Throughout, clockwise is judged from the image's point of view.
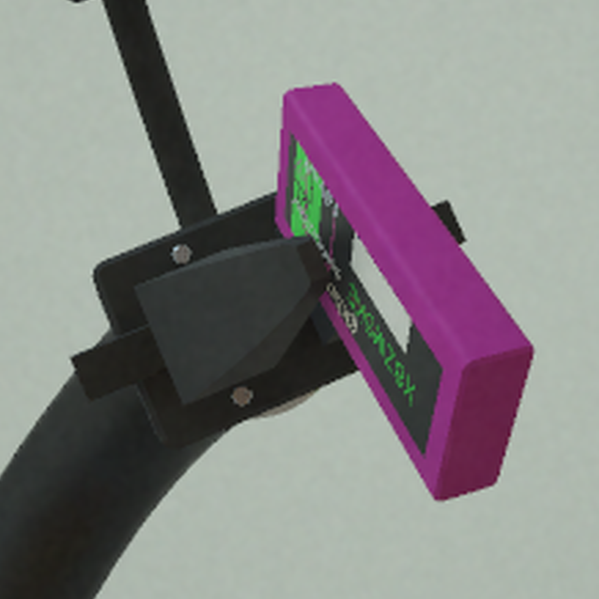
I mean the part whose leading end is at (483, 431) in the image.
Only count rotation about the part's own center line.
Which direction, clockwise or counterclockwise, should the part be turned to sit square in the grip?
counterclockwise
